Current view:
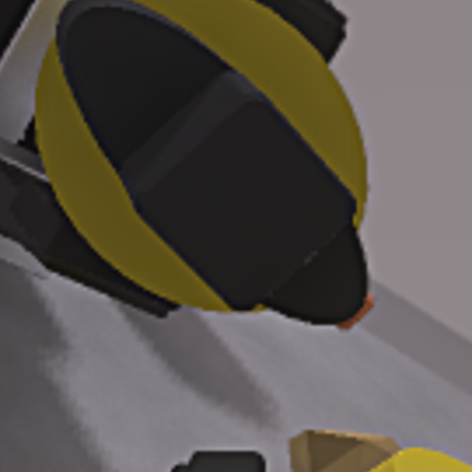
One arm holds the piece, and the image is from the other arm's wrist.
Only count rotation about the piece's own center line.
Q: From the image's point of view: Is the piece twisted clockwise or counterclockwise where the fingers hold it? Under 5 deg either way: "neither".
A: clockwise
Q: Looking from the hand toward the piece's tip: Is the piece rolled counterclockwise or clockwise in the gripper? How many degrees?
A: counterclockwise, 16 deg
